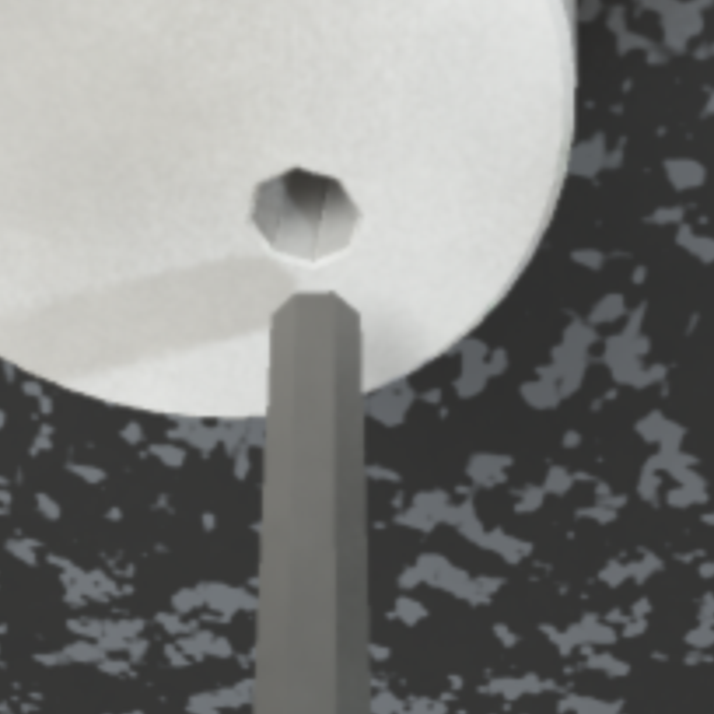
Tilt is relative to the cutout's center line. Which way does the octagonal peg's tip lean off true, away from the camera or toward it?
Away
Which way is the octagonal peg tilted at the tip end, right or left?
Left
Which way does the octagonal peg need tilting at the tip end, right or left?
Right
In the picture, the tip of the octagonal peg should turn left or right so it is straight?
right
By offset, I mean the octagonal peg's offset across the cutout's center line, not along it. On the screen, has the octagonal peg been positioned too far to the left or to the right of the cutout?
It has been positioned too far to the right.
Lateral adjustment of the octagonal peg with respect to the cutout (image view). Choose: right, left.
Left
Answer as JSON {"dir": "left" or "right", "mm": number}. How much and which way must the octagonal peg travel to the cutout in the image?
{"dir": "left", "mm": 2.6}
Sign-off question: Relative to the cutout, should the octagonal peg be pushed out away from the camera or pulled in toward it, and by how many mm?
In toward the camera, 4.4 mm
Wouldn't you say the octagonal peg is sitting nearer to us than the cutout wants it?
No
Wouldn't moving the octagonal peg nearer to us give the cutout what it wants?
Yes
